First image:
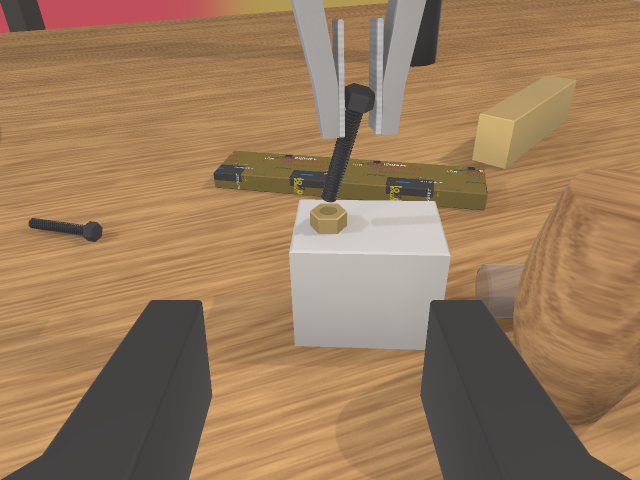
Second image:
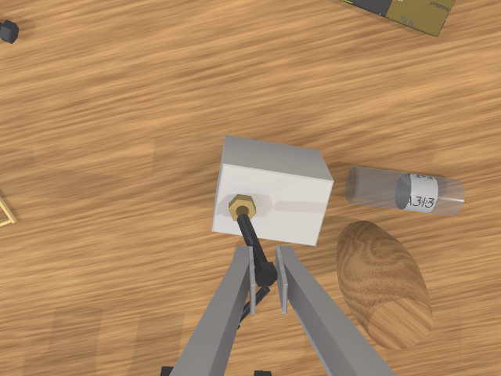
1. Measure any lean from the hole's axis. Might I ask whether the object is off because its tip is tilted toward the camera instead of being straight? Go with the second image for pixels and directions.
Yes
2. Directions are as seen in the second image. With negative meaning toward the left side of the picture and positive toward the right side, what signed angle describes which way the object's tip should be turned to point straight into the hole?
+13°
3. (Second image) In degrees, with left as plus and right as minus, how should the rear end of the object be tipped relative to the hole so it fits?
+13°
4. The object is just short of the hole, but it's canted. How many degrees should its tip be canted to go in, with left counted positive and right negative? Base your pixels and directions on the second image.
-13°
